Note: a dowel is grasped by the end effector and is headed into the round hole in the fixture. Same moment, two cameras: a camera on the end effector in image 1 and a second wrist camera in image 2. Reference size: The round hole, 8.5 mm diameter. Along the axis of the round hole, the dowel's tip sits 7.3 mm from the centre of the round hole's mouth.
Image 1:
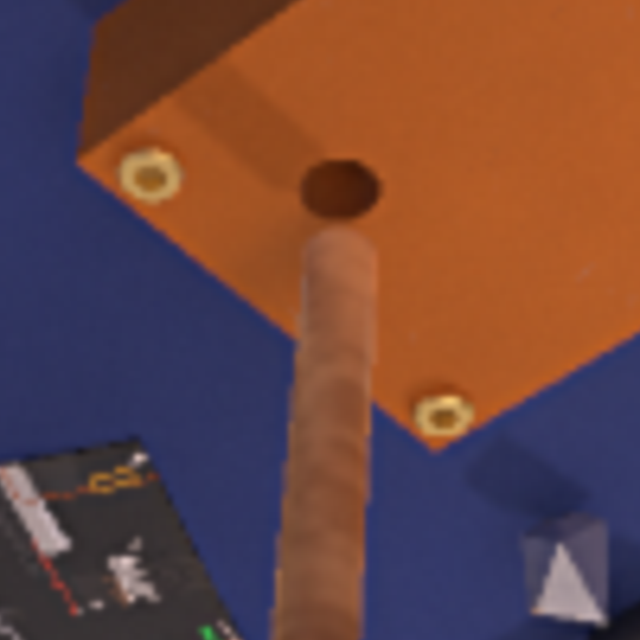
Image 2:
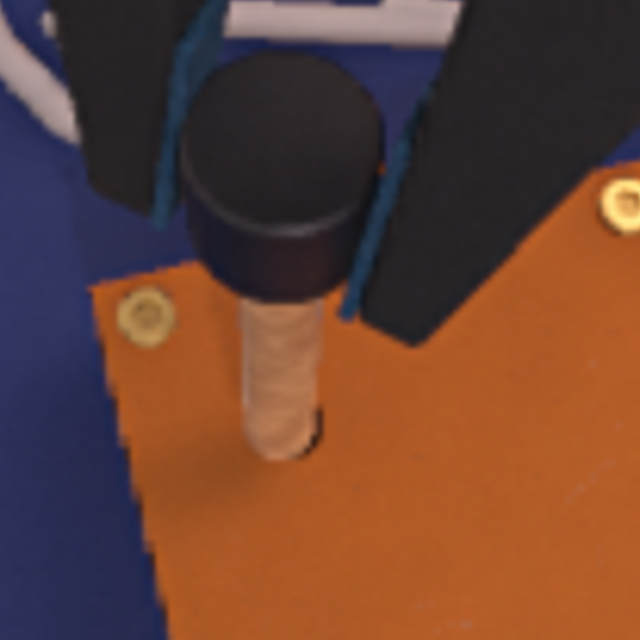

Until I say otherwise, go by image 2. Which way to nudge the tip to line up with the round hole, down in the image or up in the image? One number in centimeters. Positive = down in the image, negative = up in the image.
-0.2

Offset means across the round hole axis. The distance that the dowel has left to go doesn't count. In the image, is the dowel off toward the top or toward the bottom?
Bottom

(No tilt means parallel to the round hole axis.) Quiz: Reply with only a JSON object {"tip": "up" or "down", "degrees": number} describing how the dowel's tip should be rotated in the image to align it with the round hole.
{"tip": "up", "degrees": 3}

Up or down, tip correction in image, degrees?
Up 3°

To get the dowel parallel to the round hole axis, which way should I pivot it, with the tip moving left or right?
left

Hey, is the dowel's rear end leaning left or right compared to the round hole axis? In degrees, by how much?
left, 2°
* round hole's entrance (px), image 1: (339, 190)
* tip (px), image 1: (340, 255)
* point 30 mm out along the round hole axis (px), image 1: (345, 400)
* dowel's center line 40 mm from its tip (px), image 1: (321, 553)
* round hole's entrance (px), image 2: (286, 423)
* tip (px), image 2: (279, 426)
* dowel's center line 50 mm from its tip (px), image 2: (281, 248)
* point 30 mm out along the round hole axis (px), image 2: (302, 346)
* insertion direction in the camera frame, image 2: [0.10, 0.28, 0.95]
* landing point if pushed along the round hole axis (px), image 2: (276, 443)
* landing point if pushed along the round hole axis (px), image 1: (339, 209)

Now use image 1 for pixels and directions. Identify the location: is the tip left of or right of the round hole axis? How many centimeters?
0.0 cm

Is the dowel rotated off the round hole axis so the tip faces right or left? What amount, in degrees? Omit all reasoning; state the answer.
right, 3°
